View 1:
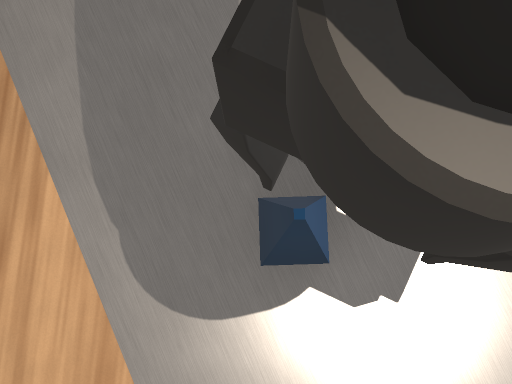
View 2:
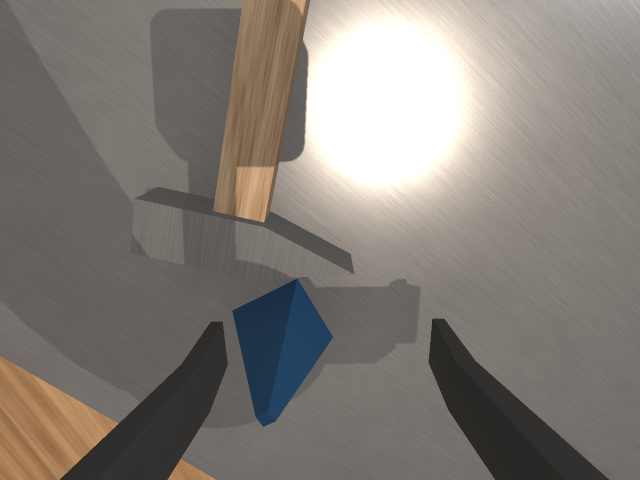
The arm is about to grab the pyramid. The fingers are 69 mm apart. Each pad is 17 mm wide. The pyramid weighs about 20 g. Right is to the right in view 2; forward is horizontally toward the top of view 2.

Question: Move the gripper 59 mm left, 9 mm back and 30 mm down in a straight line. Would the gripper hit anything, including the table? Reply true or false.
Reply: true
